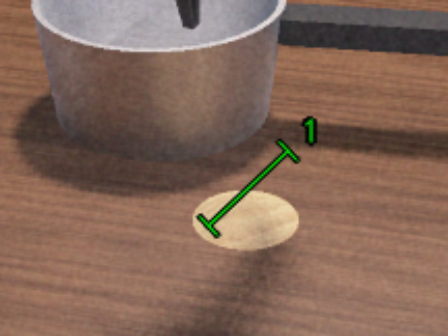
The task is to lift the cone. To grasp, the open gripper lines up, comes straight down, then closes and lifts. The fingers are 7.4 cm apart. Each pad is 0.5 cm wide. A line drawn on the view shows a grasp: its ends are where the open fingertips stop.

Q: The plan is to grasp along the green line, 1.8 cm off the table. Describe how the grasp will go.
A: The fingers miss it, and close on air.
